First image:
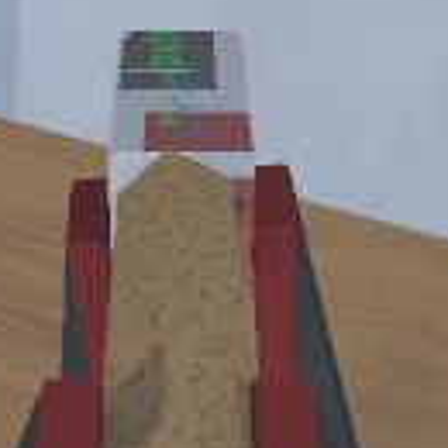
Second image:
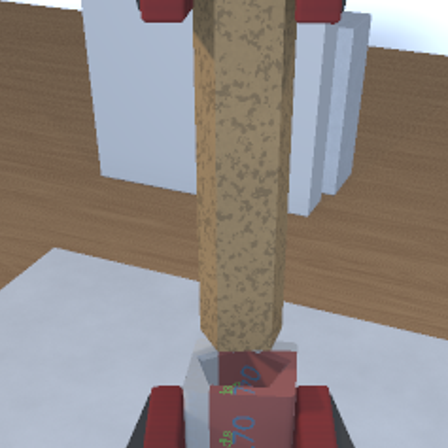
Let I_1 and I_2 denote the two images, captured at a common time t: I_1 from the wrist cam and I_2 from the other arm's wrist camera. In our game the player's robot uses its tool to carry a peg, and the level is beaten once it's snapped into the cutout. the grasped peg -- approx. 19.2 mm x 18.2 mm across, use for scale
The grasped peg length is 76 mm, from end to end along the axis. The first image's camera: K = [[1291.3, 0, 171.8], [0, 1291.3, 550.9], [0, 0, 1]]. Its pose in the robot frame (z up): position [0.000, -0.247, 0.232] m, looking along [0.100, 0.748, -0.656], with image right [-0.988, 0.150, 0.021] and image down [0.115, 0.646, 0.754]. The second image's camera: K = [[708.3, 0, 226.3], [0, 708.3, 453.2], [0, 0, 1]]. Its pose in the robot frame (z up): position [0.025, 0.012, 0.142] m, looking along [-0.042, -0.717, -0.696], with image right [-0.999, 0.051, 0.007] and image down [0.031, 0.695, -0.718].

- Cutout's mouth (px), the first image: [181, 222]
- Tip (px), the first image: [177, 205]
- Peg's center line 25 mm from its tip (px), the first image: [178, 280]
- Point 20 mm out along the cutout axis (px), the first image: [182, 280]
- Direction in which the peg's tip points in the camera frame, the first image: [0.00, -0.66, 0.76]
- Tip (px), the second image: [242, 334]
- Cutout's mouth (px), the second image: [242, 365]
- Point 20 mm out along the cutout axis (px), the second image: [244, 282]
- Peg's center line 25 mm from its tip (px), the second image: [243, 226]
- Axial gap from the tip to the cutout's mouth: 0.0050 m
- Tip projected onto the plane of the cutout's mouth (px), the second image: [241, 353]
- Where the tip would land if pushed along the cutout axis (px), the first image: [177, 192]
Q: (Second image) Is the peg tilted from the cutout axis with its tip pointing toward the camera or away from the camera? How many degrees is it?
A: 0 degrees
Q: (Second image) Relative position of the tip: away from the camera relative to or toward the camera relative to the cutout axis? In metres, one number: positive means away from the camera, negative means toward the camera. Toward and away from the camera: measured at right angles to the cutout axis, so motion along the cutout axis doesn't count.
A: 0.0057
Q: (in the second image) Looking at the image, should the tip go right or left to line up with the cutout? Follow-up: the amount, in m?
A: Right, 0.0003 m
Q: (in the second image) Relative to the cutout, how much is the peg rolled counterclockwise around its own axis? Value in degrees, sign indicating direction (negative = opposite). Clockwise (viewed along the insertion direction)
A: 8
